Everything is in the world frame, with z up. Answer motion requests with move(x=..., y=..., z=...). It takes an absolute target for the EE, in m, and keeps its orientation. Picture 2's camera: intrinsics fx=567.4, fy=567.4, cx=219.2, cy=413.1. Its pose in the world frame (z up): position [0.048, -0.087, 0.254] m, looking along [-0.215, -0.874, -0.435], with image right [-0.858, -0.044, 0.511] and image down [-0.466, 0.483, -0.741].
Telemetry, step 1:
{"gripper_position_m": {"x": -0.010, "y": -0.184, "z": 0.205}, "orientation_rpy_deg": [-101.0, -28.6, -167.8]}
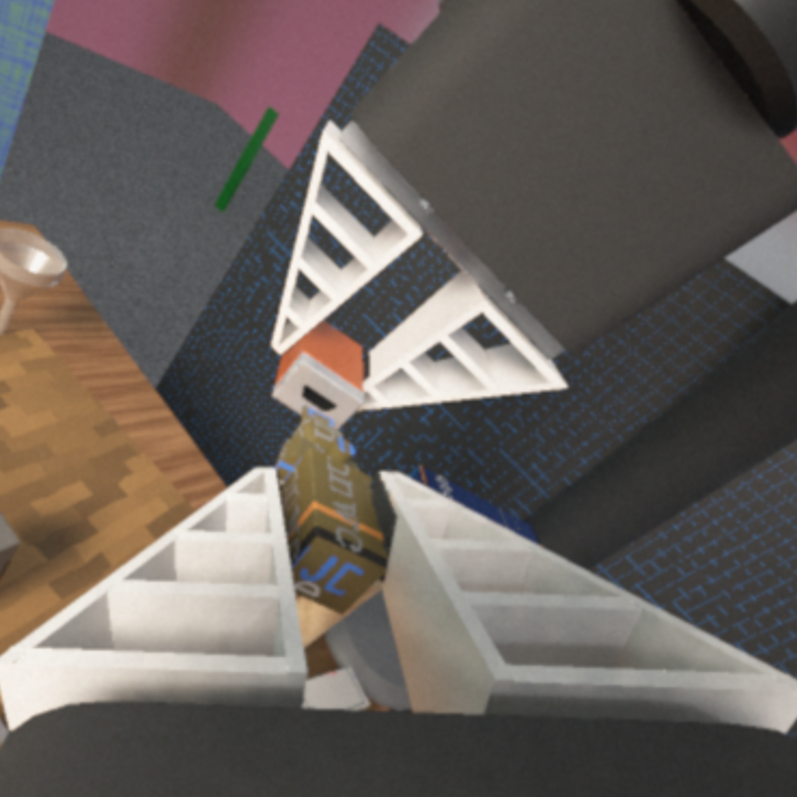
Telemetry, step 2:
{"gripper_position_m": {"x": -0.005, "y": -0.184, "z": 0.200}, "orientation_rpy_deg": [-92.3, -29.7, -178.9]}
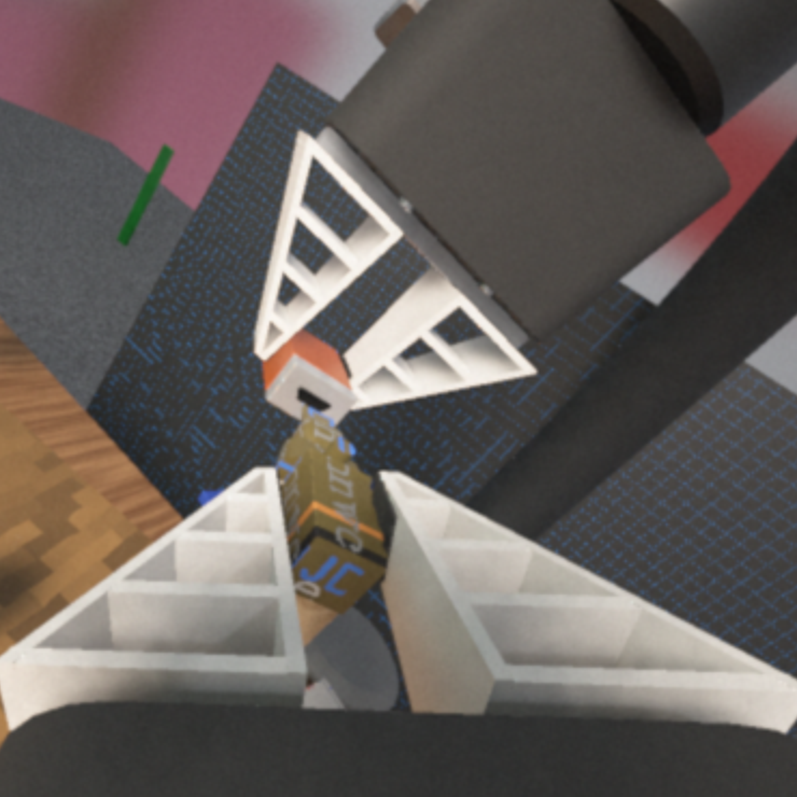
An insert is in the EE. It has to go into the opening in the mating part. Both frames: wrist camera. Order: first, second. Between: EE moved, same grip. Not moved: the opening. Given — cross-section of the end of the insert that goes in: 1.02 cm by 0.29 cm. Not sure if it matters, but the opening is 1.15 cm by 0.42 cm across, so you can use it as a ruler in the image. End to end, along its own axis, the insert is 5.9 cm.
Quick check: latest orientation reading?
[-92.3, -29.7, -178.9]
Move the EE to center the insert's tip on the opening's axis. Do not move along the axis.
move(x=-0.005, y=-0.184, z=0.200)
